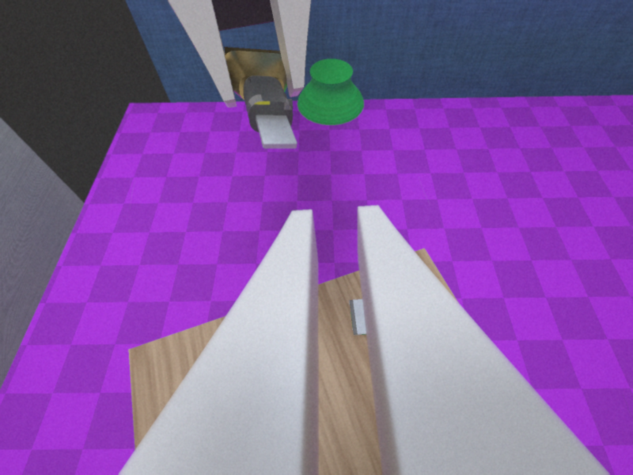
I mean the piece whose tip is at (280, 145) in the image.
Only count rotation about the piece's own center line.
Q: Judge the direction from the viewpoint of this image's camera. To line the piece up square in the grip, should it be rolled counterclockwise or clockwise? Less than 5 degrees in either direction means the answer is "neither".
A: counterclockwise
